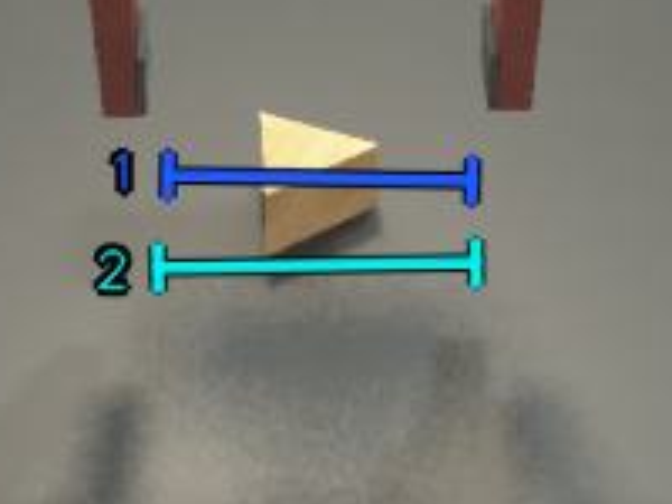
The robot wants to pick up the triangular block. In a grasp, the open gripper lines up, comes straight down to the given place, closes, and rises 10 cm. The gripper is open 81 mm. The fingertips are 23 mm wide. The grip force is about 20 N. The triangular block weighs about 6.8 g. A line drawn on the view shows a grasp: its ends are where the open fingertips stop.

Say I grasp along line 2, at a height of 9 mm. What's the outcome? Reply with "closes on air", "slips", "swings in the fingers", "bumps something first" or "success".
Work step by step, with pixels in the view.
Open fingertips: (158, 268) and (475, 262)
Way in: clear.
Between the pads: nothing. They close 5 mm to the side of it.
Answer: closes on air
